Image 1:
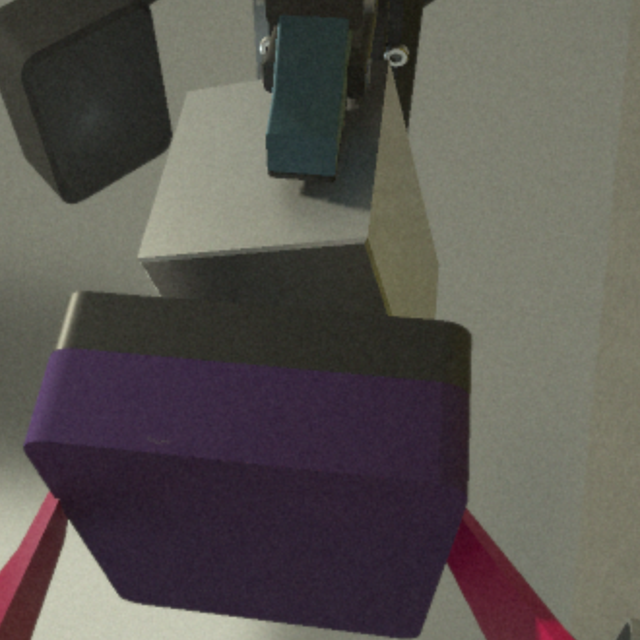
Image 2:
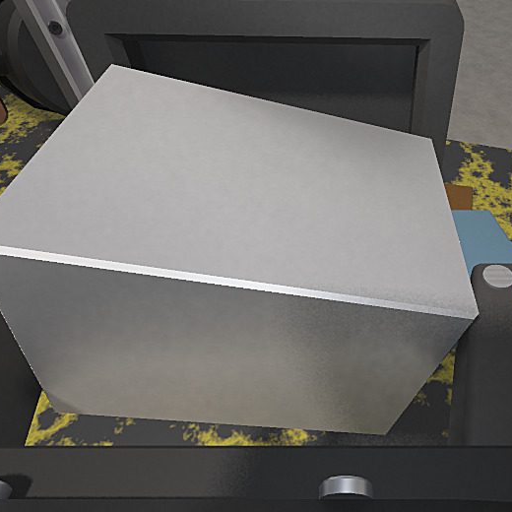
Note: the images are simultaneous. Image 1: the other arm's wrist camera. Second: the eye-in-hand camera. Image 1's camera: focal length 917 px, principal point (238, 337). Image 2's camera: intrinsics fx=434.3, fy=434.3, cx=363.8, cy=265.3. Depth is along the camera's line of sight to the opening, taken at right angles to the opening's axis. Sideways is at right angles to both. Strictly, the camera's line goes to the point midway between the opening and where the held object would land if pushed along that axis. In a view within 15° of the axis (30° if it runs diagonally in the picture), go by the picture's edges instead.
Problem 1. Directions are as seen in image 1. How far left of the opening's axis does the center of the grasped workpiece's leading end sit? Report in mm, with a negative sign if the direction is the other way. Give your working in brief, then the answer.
Leading end at (294, 352), opening at (273, 426)
Gap along the axis ≈ 15.4 mm
Pushed straight in, it lands at (284, 427)
Its miss has a component of 10.9 px right
Scale that way ≈ 5.7 px/mm
Offset = 10.9 / 5.7 = 1.9 mm
Answer: -1.9
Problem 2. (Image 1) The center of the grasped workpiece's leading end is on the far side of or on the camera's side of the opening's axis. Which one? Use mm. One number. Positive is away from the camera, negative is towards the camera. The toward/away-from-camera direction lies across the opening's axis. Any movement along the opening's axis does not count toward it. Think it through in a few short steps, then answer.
Image 1: leading end at (294, 352), opening at (273, 426)
Image 2: leading end at (271, 188), opening at (282, 142)
Let g be the gap along the axis, d the offset away from image 1's camera, and s the offset to the right in image 1
s ≈ 1.9 mm
In image 1 it looks 14.0 mm out along the axis: 0.9 g - 0.43 d = 14.0
In image 2 it looks 0.6 mm across the axis (right is positive): 0.89 d + 0.45 s = 0.6
Solving: g = 15.4 mm, d = -0.3 mm
Answer: -0.3
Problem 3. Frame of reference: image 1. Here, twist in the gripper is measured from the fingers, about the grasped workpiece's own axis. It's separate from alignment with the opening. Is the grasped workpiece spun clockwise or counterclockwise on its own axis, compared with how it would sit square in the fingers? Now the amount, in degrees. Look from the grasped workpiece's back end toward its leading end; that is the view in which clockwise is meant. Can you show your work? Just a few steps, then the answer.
Across its leading end, its midline runs from (199, 357) to (398, 347)
Square in the fingers, that would run from (193, 341) to (400, 364)
So it's rolled about 15° clockwise
Answer: Clockwise, 15°
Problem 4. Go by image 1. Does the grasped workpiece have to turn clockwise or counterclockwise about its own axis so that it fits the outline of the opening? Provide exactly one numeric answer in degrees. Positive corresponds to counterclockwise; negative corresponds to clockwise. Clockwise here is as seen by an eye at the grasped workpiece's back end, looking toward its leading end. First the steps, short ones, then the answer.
Across its leading end, its midline runs from (199, 357) to (398, 347)
Matched to the opening, that would run from (193, 342) to (400, 363)
So it's rolled about 15° clockwise
Answer: 15
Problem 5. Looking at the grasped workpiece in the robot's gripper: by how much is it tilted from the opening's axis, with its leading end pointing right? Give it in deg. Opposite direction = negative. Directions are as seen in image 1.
-1
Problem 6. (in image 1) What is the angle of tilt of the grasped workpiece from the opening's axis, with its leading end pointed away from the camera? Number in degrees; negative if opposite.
-3
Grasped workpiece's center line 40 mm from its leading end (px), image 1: (320, 194)
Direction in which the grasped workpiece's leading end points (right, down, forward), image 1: [-0.17, 0.81, -0.56]
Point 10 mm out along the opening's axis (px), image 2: (275, 166)
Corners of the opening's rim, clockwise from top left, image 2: (117, 44), (420, 49), (403, 215), (180, 211)
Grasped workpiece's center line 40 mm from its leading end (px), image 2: (244, 349)
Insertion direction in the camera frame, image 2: [0.02, -0.72, 0.69]
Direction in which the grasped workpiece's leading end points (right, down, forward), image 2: [-0.04, -0.73, 0.68]
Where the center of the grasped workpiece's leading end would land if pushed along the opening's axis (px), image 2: (282, 149)
